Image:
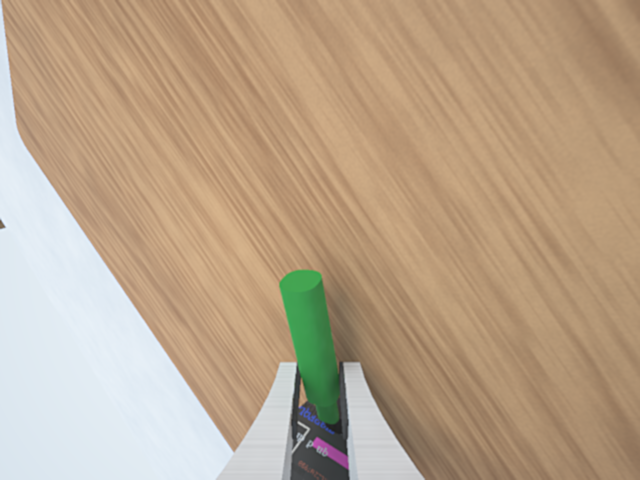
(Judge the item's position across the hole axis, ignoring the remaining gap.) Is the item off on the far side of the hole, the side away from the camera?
Yes

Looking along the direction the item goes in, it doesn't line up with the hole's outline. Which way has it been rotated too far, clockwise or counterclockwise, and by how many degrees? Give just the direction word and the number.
counterclockwise 12

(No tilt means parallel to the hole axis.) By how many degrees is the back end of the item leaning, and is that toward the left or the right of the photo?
2°, toward the left.

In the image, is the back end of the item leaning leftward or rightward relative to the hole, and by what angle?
Leftward, 2°

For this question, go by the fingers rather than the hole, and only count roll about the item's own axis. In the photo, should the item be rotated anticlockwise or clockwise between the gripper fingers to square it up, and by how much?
It should be rotated 23° anticlockwise between the fingers.

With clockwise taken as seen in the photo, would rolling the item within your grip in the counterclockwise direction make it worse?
No

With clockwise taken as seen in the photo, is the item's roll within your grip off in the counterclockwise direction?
No

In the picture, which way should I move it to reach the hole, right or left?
right
